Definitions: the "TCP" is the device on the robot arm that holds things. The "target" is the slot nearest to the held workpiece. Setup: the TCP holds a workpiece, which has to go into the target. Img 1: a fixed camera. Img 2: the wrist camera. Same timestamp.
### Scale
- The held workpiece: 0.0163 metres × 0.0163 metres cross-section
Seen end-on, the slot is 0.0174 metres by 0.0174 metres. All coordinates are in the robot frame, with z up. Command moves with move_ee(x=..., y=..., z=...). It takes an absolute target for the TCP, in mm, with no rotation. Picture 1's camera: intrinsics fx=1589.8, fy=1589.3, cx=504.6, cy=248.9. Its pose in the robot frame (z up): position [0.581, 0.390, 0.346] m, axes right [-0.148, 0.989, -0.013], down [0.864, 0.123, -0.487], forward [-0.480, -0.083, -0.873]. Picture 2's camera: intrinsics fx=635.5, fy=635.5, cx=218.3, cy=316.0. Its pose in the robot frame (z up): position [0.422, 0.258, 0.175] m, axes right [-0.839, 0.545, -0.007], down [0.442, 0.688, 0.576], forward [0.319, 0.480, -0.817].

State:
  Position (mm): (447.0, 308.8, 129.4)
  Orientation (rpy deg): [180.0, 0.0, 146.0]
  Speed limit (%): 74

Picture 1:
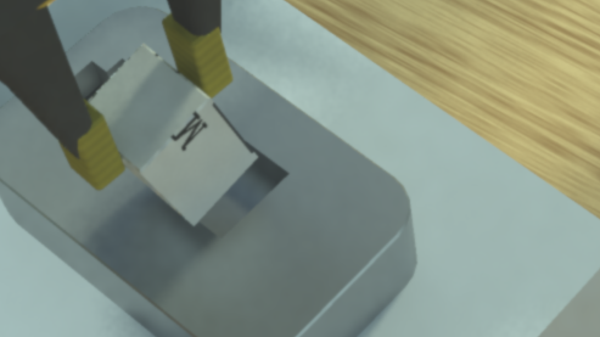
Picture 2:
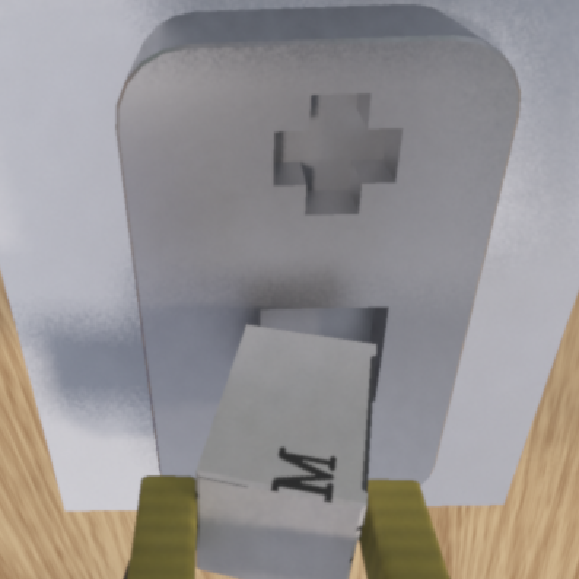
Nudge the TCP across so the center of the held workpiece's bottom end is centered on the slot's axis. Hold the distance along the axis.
move_ee(x=445.2, y=311.8, z=129.4)
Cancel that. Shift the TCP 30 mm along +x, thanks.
move_ee(x=477.0, y=308.8, z=129.4)
